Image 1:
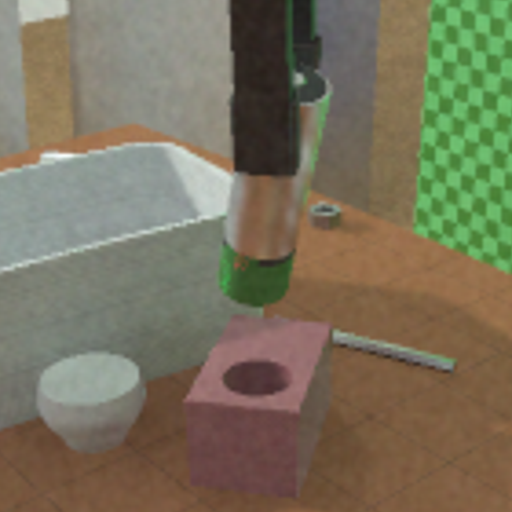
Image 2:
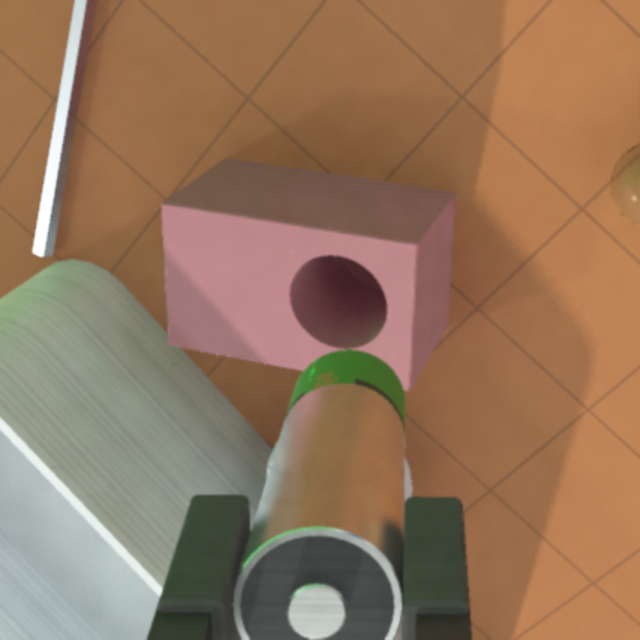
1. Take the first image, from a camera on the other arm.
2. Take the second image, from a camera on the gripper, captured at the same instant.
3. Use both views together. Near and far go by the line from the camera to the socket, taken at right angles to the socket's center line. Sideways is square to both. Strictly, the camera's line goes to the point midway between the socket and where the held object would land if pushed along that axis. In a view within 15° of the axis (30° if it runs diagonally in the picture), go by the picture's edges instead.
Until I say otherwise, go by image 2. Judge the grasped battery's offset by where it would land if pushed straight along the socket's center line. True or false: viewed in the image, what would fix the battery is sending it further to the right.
False

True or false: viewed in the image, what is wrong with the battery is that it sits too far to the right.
True

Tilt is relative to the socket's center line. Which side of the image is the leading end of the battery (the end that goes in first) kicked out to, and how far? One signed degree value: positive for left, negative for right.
8°

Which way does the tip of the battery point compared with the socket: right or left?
Left

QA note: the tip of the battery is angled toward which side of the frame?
Left

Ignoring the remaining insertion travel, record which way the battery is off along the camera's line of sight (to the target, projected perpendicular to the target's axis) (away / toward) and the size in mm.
Toward, 12 mm

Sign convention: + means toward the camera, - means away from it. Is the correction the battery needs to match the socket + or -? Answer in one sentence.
The correction is -.

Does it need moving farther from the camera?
Yes.

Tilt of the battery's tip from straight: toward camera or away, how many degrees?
Away, 18°
